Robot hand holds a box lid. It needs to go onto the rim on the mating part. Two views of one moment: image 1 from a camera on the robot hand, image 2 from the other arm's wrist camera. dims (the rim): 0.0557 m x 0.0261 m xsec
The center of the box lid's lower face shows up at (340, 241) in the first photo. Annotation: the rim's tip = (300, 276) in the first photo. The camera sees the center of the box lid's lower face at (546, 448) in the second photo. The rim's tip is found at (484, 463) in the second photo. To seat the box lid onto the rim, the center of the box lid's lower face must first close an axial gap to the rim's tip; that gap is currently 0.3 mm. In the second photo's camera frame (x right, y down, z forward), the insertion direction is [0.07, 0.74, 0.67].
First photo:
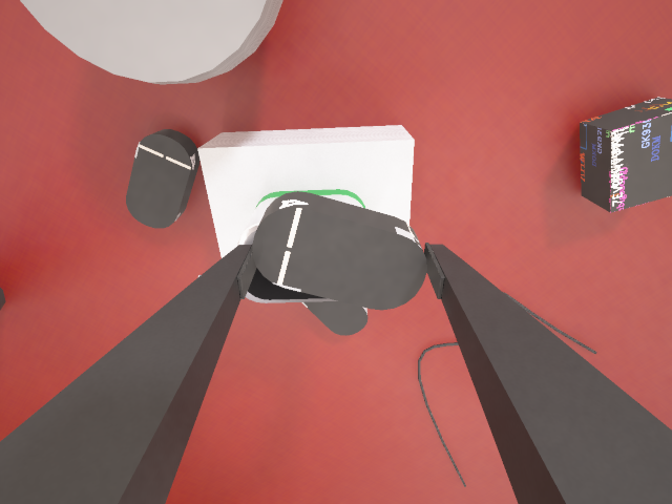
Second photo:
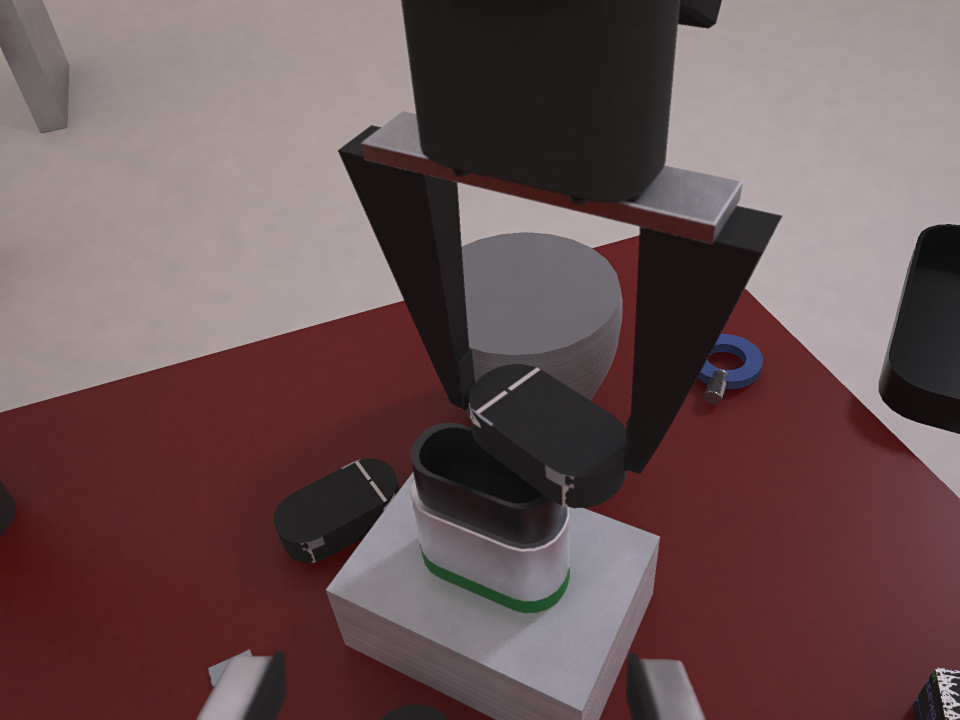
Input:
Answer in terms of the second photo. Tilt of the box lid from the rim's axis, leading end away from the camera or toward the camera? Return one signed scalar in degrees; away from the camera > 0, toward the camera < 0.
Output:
-0.4
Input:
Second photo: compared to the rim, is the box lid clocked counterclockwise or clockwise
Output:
clockwise
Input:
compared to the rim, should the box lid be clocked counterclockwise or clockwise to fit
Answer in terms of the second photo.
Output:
counterclockwise
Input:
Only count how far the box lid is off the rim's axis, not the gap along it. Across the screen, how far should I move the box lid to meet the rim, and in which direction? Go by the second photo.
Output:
22 mm to the left
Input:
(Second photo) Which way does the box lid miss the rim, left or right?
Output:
right
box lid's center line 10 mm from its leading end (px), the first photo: (340, 254)
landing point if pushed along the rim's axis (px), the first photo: (340, 241)
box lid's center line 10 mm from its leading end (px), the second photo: (546, 429)
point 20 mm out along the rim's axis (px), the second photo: (480, 424)
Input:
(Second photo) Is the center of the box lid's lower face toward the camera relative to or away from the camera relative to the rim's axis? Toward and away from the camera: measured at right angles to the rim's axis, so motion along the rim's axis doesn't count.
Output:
away
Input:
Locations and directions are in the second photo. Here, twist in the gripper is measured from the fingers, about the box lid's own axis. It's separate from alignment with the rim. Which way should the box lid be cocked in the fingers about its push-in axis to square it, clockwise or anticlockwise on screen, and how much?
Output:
anticlockwise, 16.7°
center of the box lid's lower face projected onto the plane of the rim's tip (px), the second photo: (546, 448)
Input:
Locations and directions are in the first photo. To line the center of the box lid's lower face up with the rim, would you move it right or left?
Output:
left
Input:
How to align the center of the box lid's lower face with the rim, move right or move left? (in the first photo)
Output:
left
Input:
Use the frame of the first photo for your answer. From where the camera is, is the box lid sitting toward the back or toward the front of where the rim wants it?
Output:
front
